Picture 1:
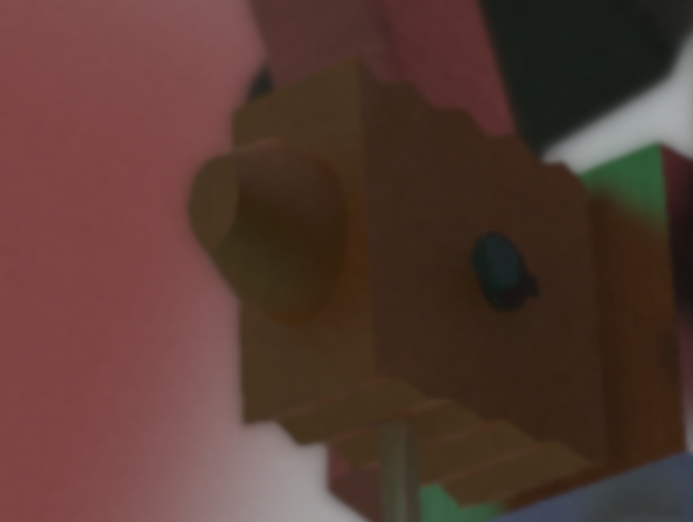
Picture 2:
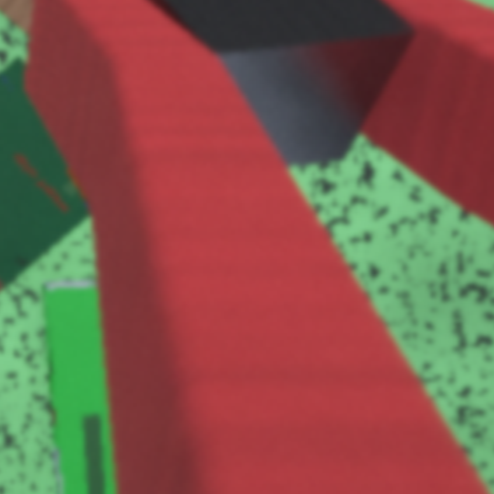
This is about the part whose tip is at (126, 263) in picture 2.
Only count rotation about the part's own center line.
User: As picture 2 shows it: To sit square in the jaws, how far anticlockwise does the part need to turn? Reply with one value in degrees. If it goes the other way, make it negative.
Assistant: -9

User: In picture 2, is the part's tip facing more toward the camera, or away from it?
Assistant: away
